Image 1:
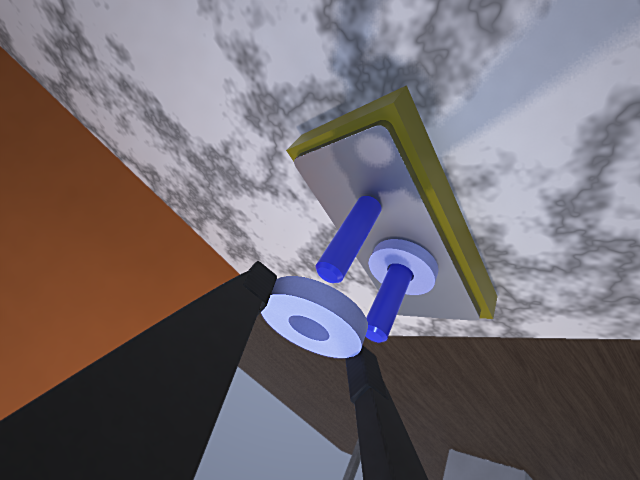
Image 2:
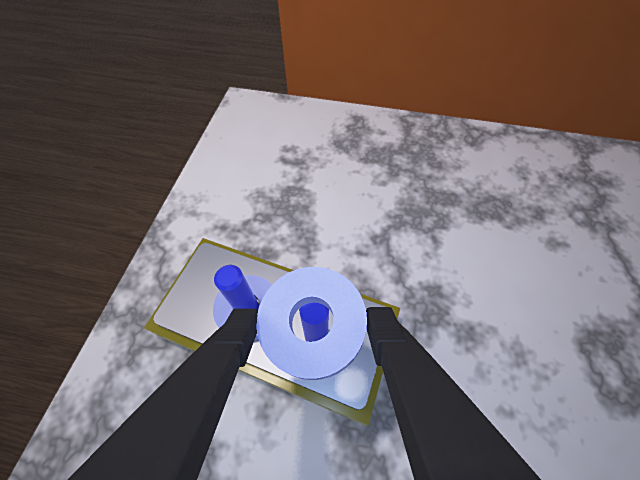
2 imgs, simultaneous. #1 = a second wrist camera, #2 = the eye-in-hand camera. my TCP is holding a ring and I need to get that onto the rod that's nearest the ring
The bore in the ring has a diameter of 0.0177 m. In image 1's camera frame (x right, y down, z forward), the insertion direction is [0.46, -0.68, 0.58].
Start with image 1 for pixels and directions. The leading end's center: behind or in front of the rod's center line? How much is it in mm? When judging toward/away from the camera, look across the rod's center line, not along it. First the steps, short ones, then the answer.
Image 1: leading end at (317, 309), rod at (327, 275)
Image 2: leading end at (313, 323), rod at (314, 308)
Let g be the gap along the axis, d the offset away from image 1's camera, and s the offset to the right in image 1
s ≈ 4.0 mm
In image 1 it looks 14.2 mm out along the axis: 0.86 g + 0.51 d - 0.01 s = 14.2
In image 2 it looks -6.1 mm out along the axis: 0.31 g + 0.93 d - 0.21 s = -6.1
Solving: g = 24.8 mm, d = -13.9 mm
Final answer: in front, 13.9 mm

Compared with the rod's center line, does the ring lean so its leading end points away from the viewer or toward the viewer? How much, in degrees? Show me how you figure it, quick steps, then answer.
If it were straight, the ring would be seen about 65° from end-on
It's seen about 63° from end-on
Its rear end leans 65 - 63 = 2° toward the viewer, so its leading end points away from the viewer
Final answer: away, 2 degrees

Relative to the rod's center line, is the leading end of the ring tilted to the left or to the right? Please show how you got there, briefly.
Leading end at (317, 309)
10 mm back along its center line: (307, 330)
If it were straight, that would be at (305, 330)
The difference has a component of 2.2 px to the right
At about 2.54 px/mm, that's 2.2 / 2.54 = 0.9 mm
Its rear end leans asin(0.9 / 10) = 5° that way, so its leading end points to the left
Final answer: left
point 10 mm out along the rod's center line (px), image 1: (317, 291)
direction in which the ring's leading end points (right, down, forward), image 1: [0.38, -0.70, 0.61]
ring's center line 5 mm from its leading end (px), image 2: (312, 320)
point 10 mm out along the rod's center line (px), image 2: (313, 301)
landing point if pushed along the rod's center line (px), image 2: (314, 337)
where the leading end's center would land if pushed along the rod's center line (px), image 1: (342, 266)

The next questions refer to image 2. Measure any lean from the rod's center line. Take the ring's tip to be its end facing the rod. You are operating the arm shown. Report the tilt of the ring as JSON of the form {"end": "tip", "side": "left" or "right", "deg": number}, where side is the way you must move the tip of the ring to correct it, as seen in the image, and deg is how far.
{"end": "tip", "side": "left", "deg": 4}

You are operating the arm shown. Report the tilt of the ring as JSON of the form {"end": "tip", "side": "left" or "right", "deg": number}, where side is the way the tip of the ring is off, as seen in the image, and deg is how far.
{"end": "tip", "side": "right", "deg": 4}
